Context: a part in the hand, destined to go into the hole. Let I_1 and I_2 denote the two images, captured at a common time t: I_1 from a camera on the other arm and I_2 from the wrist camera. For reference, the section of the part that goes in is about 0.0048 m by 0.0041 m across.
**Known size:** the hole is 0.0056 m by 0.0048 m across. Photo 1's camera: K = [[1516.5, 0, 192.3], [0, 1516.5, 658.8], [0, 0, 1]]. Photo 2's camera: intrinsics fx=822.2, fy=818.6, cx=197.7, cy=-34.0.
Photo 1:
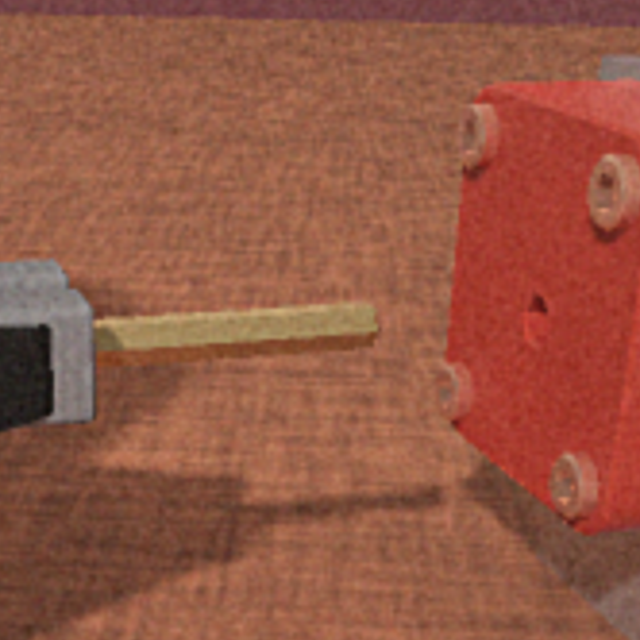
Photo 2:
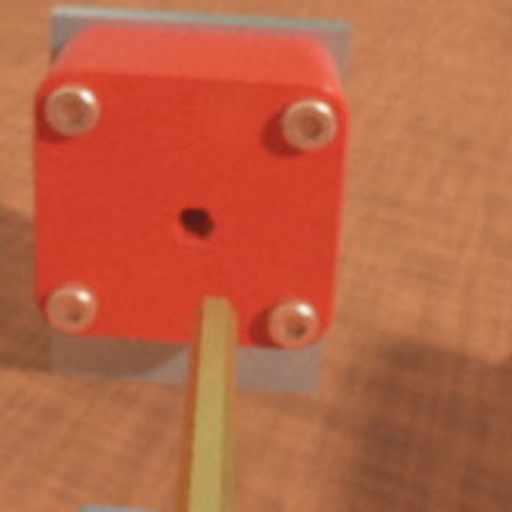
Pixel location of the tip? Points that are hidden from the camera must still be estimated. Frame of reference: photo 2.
[215, 312]
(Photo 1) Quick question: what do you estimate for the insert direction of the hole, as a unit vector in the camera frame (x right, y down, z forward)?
[0.96, -0.12, 0.24]
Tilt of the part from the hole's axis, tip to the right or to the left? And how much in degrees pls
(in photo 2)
0 deg
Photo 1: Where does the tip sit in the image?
[371, 324]
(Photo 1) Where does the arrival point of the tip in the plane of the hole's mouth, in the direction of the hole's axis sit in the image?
[552, 312]
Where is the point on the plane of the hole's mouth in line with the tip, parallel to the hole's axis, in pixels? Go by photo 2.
[220, 215]
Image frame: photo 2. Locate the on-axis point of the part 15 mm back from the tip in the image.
[209, 417]
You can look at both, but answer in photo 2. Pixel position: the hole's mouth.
[193, 225]
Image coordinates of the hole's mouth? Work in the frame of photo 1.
[535, 320]
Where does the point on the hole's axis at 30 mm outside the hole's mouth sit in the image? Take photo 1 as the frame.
[267, 339]
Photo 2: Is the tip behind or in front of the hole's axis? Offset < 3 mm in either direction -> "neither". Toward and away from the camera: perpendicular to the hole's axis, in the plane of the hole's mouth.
neither
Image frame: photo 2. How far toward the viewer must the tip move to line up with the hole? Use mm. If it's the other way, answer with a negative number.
-2.0
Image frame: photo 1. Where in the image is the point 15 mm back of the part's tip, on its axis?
[229, 334]
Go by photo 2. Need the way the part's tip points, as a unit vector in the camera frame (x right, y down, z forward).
[0.05, -0.24, 0.97]
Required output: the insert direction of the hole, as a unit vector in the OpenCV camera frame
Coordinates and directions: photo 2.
[0.05, -0.24, 0.97]
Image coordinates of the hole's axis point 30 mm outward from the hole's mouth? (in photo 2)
[175, 391]
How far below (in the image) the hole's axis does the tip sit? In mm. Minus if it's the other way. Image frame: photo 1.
-0.7
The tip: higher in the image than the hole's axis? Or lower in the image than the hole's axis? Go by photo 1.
Higher
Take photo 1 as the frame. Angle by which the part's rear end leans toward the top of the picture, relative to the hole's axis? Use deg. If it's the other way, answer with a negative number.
0
